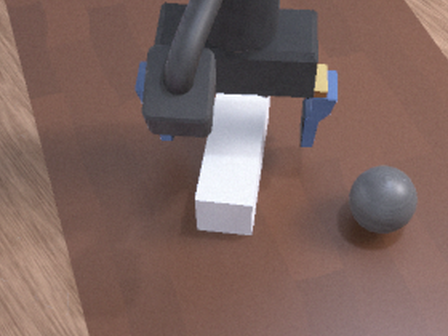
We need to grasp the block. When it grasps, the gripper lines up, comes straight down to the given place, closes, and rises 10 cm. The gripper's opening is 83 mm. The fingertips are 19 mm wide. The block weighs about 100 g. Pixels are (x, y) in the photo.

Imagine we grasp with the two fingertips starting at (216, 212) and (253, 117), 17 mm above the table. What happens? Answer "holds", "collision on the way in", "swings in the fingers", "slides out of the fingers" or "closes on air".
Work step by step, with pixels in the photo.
Way in: a finger hits the block at (230, 202).
Answer: collision on the way in
